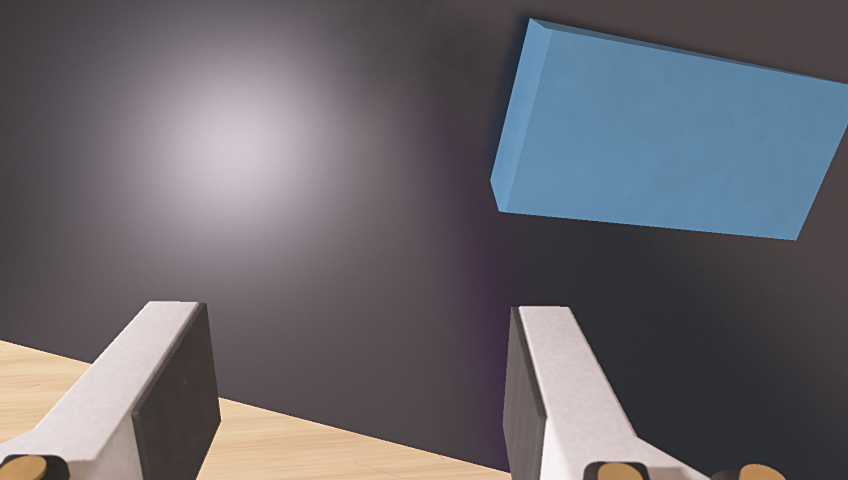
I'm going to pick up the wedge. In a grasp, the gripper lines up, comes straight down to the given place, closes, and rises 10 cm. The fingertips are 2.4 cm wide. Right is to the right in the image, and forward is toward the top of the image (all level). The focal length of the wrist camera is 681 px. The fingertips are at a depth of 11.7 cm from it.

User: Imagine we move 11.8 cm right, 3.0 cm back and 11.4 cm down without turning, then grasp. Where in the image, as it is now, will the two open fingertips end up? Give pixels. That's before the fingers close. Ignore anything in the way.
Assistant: (663, 252) and (809, 254)

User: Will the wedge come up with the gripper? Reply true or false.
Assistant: false

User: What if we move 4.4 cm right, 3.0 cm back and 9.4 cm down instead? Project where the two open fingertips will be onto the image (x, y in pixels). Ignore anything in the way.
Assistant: (451, 278) and (609, 280)

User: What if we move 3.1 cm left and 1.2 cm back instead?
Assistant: (49, 419) and (330, 423)
